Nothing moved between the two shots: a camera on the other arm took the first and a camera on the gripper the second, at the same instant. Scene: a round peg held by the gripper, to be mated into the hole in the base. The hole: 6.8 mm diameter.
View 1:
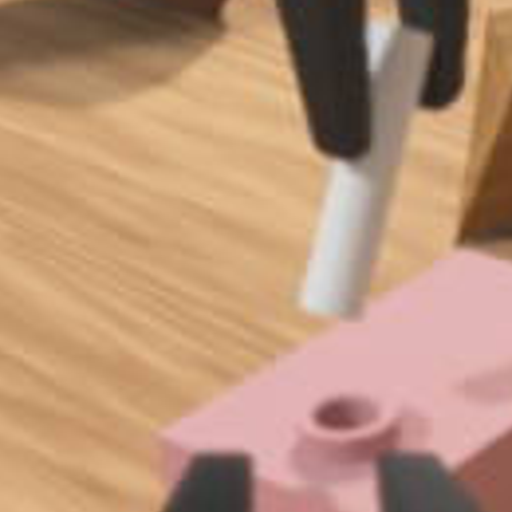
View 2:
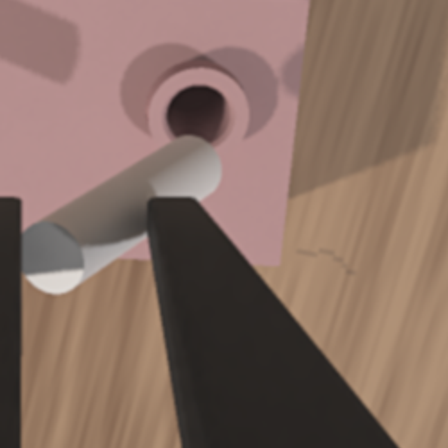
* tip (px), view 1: (330, 314)
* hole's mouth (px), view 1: (346, 412)
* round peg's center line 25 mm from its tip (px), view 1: (391, 70)
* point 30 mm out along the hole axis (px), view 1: (320, 138)
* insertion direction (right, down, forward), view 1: [0.11, 0.85, 0.51]
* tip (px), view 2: (191, 167)
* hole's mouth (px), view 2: (198, 116)
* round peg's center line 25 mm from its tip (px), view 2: (74, 242)
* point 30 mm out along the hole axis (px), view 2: (231, 217)
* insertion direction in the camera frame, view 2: [0.00, -0.34, 0.94]
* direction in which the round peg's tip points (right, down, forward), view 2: [0.49, -0.28, 0.83]
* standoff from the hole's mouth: 9.9 mm
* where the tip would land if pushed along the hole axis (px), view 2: (182, 136)
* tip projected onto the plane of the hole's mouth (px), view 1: (339, 400)
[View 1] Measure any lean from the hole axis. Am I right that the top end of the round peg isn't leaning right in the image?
No
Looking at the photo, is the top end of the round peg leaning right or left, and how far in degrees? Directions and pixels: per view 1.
Right, 19°
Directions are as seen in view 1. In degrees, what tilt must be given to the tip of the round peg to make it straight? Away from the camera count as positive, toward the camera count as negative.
+22°
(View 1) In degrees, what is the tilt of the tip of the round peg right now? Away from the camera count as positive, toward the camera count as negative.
-22°
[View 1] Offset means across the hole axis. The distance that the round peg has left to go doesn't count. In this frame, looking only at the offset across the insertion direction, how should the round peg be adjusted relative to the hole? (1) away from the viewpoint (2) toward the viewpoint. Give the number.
2
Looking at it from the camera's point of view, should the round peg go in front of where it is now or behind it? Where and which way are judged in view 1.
front
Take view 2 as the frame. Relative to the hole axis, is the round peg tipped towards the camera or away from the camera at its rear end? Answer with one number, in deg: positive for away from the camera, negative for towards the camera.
-11
